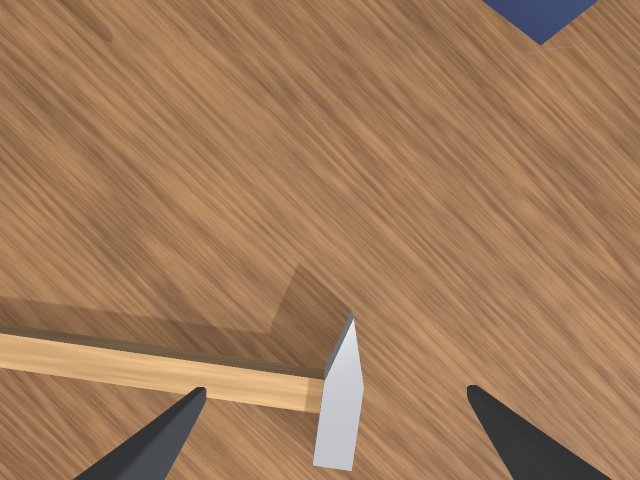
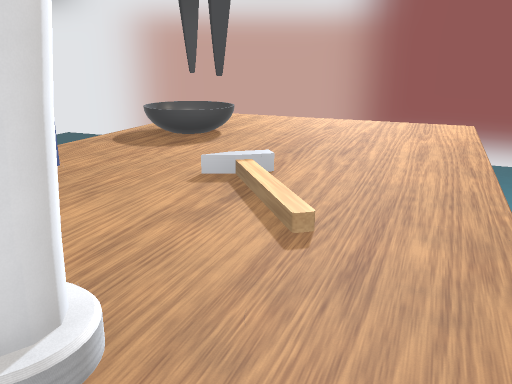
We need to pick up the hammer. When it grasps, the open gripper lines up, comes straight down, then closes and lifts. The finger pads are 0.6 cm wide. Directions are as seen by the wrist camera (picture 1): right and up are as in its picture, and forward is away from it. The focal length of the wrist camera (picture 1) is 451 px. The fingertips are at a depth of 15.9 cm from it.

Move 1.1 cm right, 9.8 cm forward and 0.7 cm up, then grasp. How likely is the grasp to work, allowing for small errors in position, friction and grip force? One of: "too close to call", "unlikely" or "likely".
too close to call

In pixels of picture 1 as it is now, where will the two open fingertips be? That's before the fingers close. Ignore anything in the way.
(267, 322) and (429, 320)

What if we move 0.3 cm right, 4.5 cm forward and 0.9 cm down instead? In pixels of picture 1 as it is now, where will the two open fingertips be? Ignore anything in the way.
(236, 378) and (439, 377)
